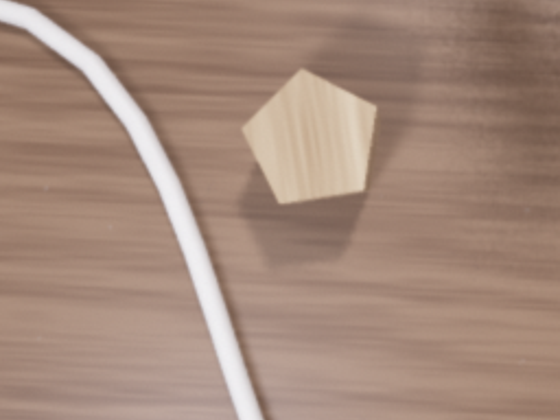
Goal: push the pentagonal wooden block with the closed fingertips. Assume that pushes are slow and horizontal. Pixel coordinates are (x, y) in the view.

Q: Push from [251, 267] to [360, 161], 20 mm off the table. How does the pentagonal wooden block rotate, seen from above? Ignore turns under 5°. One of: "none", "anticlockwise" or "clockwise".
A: anticlockwise
